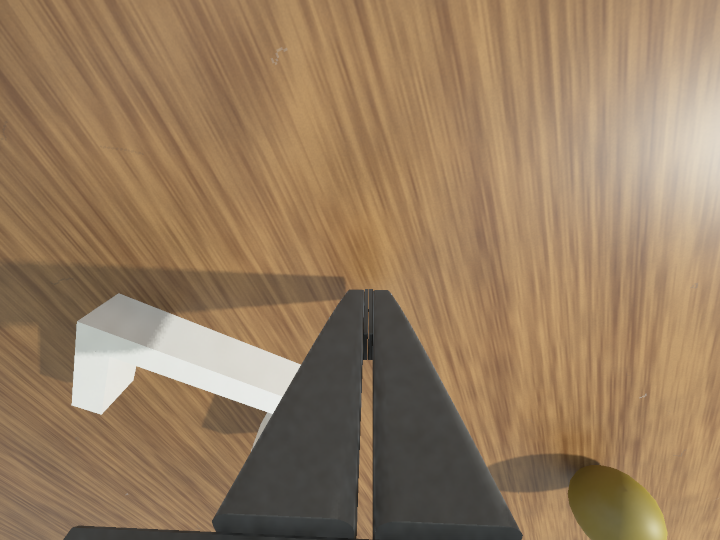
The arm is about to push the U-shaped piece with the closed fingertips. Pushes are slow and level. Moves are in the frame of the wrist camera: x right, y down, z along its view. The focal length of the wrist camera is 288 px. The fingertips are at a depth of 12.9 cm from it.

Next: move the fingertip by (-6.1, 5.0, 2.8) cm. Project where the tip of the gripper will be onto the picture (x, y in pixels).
(255, 386)

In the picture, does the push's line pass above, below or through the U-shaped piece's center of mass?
Below it

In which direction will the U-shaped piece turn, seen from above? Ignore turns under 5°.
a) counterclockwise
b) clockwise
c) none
b
